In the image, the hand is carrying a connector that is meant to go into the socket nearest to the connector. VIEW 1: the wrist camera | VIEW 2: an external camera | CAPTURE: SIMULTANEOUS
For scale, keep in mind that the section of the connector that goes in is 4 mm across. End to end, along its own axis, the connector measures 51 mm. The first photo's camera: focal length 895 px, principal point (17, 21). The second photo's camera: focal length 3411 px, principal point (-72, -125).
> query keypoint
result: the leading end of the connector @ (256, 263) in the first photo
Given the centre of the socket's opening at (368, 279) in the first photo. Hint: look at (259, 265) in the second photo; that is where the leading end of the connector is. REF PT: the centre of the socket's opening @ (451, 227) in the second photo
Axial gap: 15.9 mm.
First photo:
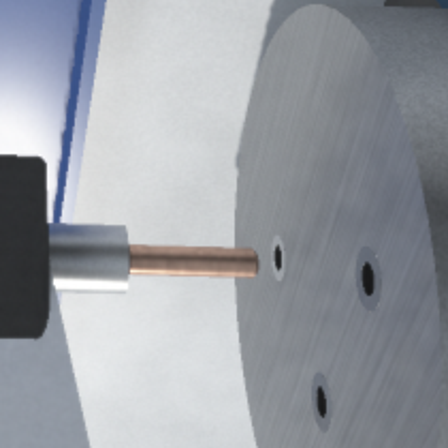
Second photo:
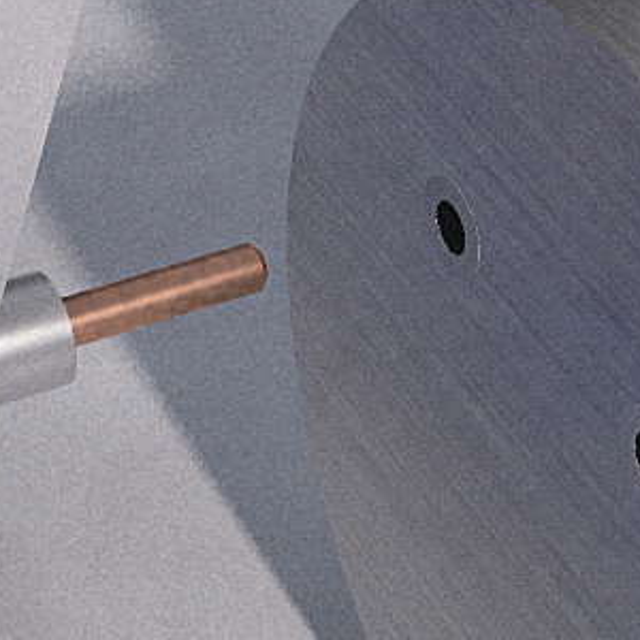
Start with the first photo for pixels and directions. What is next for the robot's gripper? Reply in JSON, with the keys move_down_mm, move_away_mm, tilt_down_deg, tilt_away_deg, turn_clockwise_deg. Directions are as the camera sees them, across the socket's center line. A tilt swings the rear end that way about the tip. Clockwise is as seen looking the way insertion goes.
{"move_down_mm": 1.7, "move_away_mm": 1.7, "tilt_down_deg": 0, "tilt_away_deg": 0, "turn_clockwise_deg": 0}
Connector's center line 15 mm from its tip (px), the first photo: (146, 260)
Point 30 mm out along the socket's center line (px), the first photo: (151, 273)
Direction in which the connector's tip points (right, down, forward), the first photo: [1.00, 0.03, 0.01]
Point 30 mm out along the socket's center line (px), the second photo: (111, 330)
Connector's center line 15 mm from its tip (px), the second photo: (86, 316)
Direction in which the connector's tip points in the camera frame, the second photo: [0.92, -0.23, 0.32]
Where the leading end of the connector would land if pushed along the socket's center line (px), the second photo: (435, 211)
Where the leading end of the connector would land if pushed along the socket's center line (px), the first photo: (372, 266)
